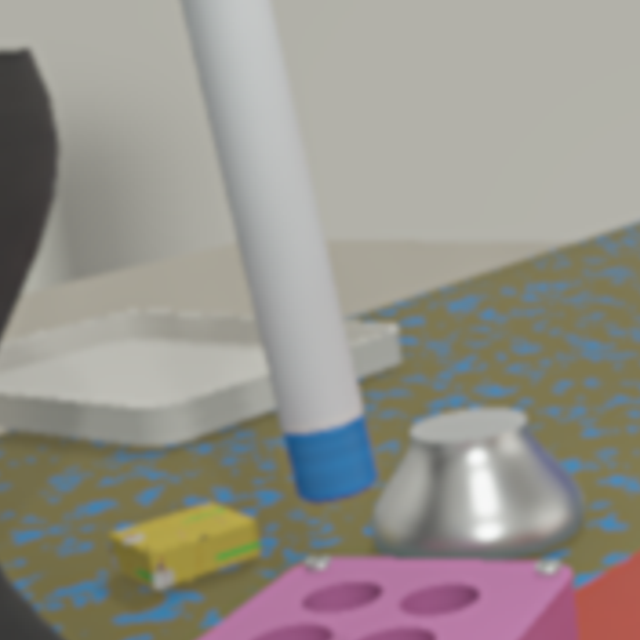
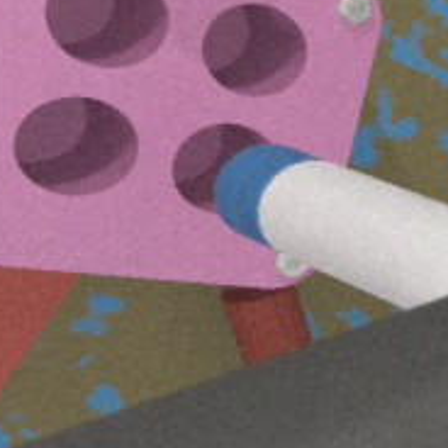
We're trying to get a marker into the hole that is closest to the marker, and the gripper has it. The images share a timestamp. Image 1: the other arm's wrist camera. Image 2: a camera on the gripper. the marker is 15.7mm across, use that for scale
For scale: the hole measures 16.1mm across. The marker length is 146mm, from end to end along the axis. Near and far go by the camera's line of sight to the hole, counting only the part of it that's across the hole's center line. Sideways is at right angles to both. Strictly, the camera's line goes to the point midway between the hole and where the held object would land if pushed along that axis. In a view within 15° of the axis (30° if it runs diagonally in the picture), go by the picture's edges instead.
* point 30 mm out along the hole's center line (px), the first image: [324, 453]
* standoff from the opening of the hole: 22.8 mm
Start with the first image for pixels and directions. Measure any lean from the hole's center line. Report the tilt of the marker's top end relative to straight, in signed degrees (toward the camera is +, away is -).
-2°
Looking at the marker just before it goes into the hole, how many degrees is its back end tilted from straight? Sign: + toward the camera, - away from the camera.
-2°
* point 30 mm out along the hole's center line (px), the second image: [300, 208]
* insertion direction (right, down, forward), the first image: [0.07, 0.98, 0.19]
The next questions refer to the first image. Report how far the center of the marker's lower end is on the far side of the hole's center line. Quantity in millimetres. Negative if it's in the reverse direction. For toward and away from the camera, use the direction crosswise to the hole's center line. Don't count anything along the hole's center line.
-2.1
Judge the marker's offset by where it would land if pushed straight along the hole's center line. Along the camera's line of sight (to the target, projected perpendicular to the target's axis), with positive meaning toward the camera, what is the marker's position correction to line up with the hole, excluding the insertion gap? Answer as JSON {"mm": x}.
{"mm": -2.1}
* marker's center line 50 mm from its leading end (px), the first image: [281, 243]
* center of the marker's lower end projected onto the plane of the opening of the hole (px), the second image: [210, 161]
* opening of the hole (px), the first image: [342, 596]
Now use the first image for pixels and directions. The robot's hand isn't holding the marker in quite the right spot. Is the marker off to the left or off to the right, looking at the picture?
It's off to the right.
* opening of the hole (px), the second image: [227, 169]
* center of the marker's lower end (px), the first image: [338, 490]
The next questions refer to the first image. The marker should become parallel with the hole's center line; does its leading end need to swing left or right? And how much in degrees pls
left, 5 deg
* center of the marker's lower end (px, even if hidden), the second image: [264, 190]
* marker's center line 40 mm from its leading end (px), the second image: [406, 248]
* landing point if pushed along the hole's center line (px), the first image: [352, 598]
